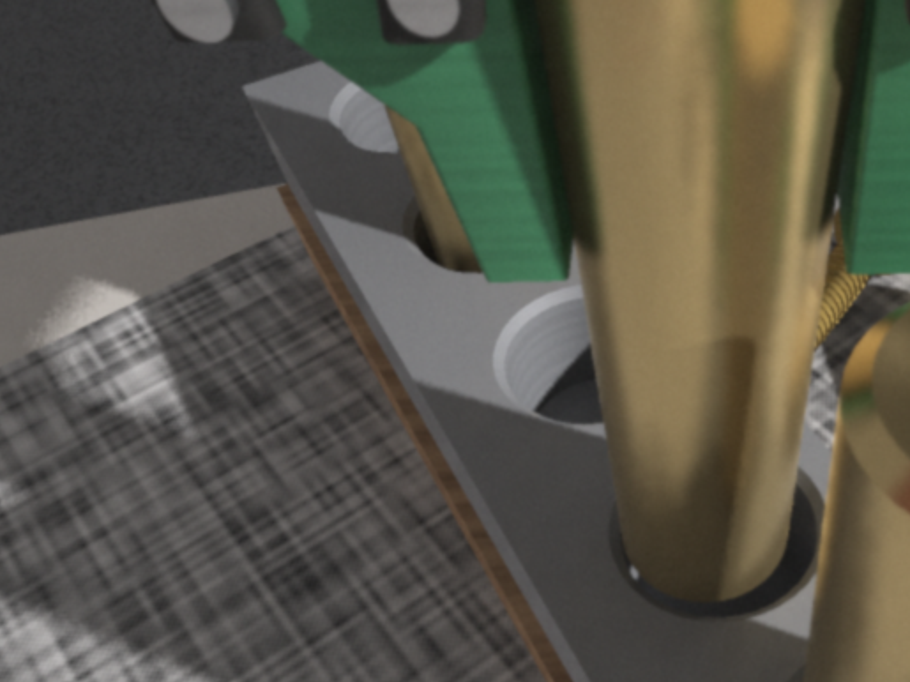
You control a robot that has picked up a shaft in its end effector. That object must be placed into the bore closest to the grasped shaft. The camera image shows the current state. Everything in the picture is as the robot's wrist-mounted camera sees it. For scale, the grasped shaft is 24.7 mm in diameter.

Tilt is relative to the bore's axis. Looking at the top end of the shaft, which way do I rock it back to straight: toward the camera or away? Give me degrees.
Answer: Away from the camera, 3.3°
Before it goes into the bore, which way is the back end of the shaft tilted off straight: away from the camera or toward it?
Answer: The back end is tilted 3.3° toward the camera.
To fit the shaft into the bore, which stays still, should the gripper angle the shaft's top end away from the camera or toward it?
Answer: Angle the top end 3.3 degrees away from the camera.
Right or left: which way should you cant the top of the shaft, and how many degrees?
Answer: Left, 1.6 degrees
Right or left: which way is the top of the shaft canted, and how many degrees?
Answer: Right, 1.6 degrees
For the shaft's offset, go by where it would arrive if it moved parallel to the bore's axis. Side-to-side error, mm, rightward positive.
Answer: -2.2 mm
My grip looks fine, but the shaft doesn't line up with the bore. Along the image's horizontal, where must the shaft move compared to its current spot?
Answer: To the right of it.
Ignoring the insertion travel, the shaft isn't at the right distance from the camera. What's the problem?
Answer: It's too close to the camera.
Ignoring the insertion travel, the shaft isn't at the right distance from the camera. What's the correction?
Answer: Move it farther from the camera.
